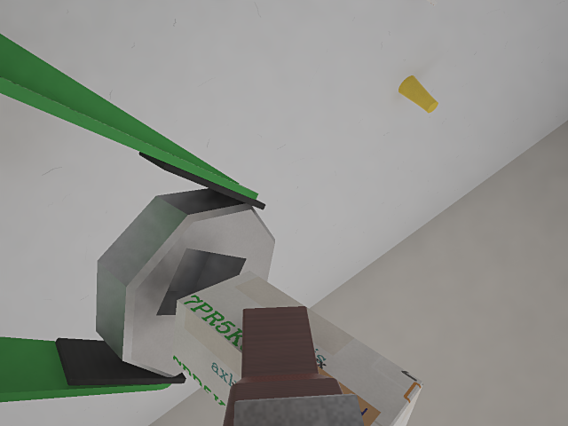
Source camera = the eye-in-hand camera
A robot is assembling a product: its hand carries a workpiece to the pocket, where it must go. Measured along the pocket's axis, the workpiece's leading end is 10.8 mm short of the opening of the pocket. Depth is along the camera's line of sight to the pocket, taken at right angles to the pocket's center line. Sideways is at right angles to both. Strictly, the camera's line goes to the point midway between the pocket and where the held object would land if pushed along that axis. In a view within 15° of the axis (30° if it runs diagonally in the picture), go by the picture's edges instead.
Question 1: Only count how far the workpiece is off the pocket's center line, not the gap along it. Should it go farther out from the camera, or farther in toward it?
Farther out from the camera, 2.6 mm.
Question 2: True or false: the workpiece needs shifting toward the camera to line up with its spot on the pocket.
False
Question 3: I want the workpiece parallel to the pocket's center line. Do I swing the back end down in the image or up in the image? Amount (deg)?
0°
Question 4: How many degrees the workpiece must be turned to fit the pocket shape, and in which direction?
23° clockwise
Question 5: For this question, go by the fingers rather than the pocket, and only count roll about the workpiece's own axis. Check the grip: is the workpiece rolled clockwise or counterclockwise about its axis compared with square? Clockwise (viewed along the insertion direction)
Clockwise
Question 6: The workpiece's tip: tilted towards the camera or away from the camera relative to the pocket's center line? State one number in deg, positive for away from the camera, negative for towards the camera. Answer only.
0
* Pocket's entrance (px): x=205, y=284
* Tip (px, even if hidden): x=211, y=310
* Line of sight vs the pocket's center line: 52°
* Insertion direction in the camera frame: [-0.75, -0.37, 0.55]
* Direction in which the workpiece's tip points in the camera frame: [-0.75, -0.37, 0.55]
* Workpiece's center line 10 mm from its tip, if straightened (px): x=232, y=327
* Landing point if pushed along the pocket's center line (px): x=191, y=294
